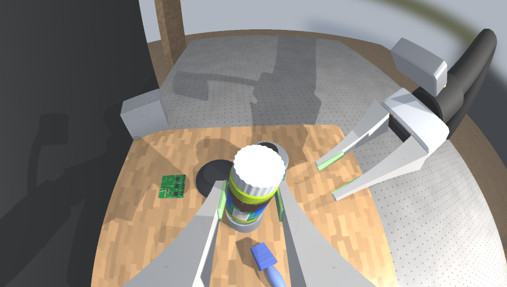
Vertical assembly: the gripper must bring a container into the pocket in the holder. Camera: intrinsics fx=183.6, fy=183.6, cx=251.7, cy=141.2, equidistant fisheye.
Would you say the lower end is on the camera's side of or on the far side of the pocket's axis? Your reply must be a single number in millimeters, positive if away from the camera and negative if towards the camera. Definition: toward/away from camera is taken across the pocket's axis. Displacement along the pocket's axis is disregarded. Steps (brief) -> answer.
Lower end at (243, 205), pocket at (244, 208)
Gap along the axis ≈ 48.2 mm
Pushed straight in, it lands at (245, 221)
Its miss has a component of 12.8 px towards the camera
Scale that way ≈ 0.75 px/mm
Offset = 12.8 / 0.75 = 17.1 mm
Answer: -17.1

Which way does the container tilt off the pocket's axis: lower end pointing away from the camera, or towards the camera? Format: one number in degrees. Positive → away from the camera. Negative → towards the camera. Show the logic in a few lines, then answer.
Lower end at (243, 205)
50 mm back along its center line: (253, 180)
If it were straight, that would be at (241, 178)
The difference has a component of 2.1 px towards the camera
At about 1.13 px/mm, that's 2.1 / 1.13 = 1.9 mm
Its tail end leans asin(1.9 / 50) = 2° that way, so its lower end points away from the camera
Answer: 2

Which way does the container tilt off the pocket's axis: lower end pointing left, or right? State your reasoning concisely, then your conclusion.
Lower end at (243, 205)
50 mm back along its center line: (253, 180)
If it were straight, that would be at (241, 178)
The difference has a component of 12.2 px right
At about 1.34 px/mm, that's 12.2 / 1.34 = 9.1 mm
Its tail end leans asin(9.1 / 50) = 10° that way, so its lower end points left
Answer: left

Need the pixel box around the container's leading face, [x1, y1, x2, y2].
[227, 191, 260, 221]

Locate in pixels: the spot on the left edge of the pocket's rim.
(227, 210)

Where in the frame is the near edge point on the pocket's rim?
(245, 224)

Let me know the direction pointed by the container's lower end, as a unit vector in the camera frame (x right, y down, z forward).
[-0.19, 0.67, 0.72]

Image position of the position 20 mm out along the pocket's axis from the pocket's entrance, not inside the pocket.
(243, 202)

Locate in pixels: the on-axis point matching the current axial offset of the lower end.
(242, 190)
